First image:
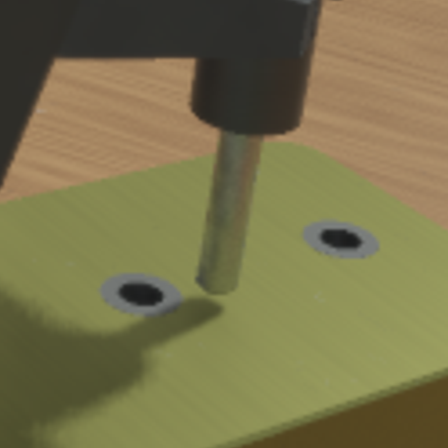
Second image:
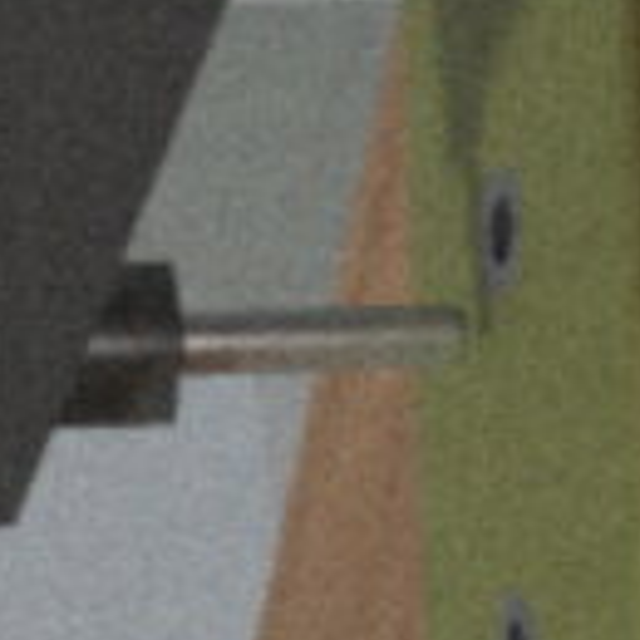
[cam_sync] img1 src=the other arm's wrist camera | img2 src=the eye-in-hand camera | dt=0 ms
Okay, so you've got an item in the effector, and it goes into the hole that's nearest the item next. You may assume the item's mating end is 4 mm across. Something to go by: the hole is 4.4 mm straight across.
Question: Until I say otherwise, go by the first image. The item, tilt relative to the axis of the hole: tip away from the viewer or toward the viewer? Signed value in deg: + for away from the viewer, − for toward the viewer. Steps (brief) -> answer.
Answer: If it were straight, the item would be seen about 61° from end-on
It's seen about 61° from end-on
Its back end leans 61 - 61 = 0°
=> 0
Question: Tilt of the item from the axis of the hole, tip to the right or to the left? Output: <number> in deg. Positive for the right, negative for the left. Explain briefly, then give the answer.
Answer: Tip at (216, 287)
20 mm back along its center line: (248, 90)
If it were straight, that would be at (248, 90)
The difference has a component of 0.0 px to the left
At about 11.42 px/mm, that's 0.0 / 11.42 = 0.0 mm
Its back end leans asin(0.0 / 20) = 0° that way
=> 0
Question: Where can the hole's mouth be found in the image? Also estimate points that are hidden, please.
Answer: (140, 294)
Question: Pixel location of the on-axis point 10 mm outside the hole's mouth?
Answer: (154, 199)
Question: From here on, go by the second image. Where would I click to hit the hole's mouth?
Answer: (502, 230)
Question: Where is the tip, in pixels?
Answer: (462, 335)
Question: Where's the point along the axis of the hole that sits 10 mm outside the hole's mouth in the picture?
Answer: (335, 234)
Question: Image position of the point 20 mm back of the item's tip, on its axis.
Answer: (138, 344)
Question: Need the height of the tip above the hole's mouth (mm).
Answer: 1.5 mm
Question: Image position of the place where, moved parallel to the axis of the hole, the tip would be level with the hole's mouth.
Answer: (486, 335)
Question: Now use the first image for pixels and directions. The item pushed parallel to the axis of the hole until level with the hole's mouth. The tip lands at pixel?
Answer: (213, 301)
